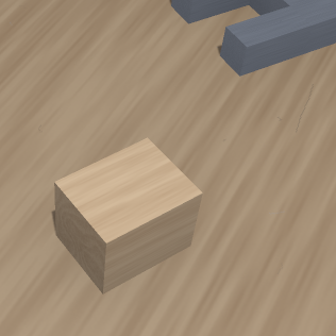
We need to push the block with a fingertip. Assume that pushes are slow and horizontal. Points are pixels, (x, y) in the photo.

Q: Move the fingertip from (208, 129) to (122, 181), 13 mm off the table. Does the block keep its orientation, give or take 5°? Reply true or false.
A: false
